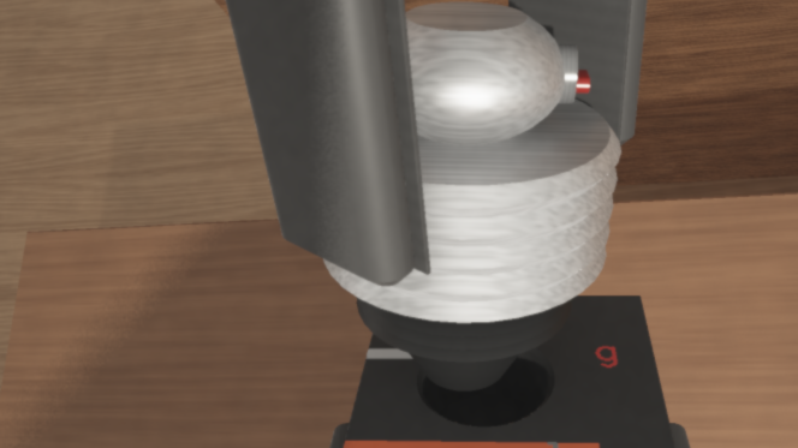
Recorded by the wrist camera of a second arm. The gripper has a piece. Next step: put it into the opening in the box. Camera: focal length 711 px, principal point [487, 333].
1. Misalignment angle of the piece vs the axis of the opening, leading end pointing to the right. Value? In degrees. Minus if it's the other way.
-3

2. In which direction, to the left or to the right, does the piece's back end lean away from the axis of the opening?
Right

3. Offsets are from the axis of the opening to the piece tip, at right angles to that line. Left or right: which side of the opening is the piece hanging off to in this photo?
left

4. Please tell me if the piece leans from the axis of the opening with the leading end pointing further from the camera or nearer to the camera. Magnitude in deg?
Nearer, 1°

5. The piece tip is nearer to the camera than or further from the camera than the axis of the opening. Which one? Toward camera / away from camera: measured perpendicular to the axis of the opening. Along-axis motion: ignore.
Further

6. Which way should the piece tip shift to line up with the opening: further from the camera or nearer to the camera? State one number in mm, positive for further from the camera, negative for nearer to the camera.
-3.3
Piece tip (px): [464, 363]
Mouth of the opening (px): [485, 377]
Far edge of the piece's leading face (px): [463, 338]
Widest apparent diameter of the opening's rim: 128 px
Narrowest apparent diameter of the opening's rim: 86 px
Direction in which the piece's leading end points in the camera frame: [-0.03, 0.80, 0.60]

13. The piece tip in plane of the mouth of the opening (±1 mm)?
Yes
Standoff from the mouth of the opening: 0.6 mm
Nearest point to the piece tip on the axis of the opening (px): [485, 374]
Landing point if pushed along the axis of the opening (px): [464, 365]
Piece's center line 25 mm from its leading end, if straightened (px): [457, 243]
